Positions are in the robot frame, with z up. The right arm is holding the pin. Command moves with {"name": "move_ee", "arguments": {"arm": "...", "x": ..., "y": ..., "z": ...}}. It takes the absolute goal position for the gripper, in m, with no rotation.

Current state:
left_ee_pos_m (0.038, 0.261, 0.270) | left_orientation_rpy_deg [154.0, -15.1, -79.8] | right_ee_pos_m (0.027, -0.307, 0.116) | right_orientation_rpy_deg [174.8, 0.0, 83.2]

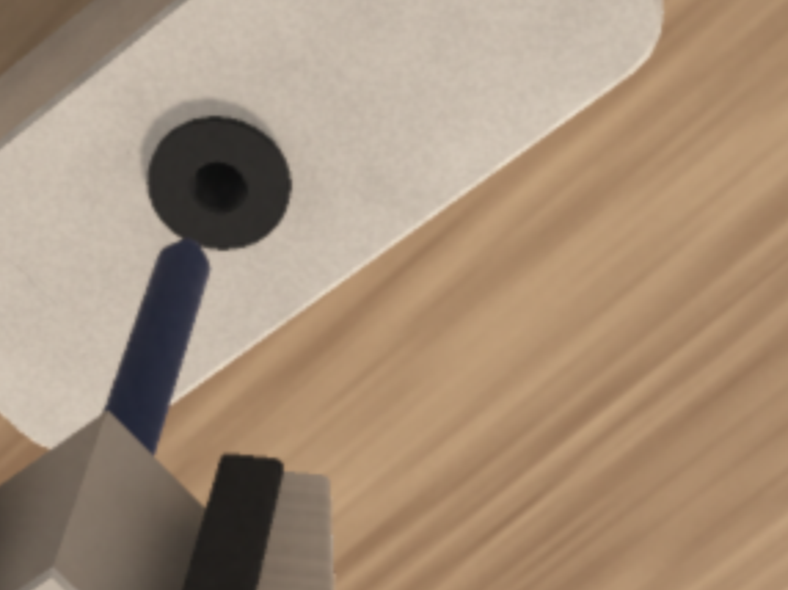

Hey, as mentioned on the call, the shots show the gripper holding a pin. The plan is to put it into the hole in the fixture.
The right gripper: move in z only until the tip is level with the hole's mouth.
{"name": "move_ee", "arguments": {"arm": "right", "x": 0.027, "y": -0.307, "z": 0.089}}
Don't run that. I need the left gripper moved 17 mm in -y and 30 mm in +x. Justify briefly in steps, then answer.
Now at (0.038, 0.261, 0.270)
Move by (0.030, -0.017, 0.000)
x: 0.038 + 0.030 = 0.068
y: 0.261 - 0.017 = 0.244
z: 0.270 + 0.000 = 0.270
So: {"name": "move_ee", "arguments": {"arm": "left", "x": 0.068, "y": 0.244, "z": 0.270}}
